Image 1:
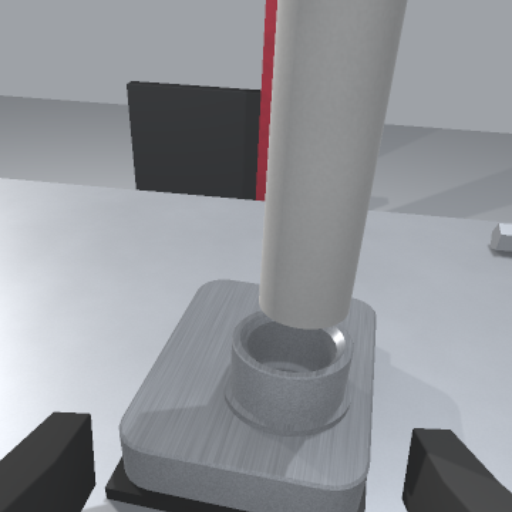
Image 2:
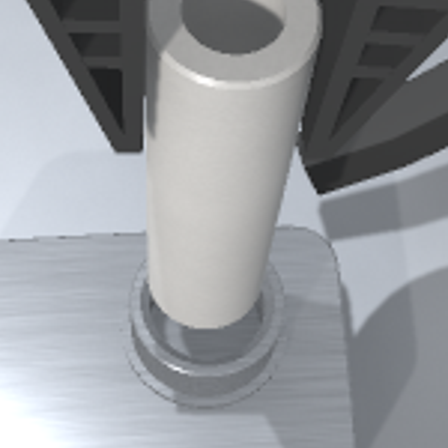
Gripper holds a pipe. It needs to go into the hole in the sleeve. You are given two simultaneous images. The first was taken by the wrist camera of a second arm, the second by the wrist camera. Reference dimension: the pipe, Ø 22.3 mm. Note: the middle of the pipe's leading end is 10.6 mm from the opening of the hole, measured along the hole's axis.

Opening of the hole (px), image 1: (292, 339)
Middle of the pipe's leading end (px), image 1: (304, 303)
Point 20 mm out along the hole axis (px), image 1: (300, 269)
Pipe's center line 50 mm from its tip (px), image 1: (332, 77)
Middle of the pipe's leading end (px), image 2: (205, 274)
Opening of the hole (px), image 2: (207, 301)
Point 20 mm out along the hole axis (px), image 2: (212, 264)
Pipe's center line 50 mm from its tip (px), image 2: (218, 157)
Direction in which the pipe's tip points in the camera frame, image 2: [0.00, 0.24, 0.97]
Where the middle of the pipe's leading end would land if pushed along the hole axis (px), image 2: (203, 293)
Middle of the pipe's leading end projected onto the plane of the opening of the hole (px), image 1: (299, 338)
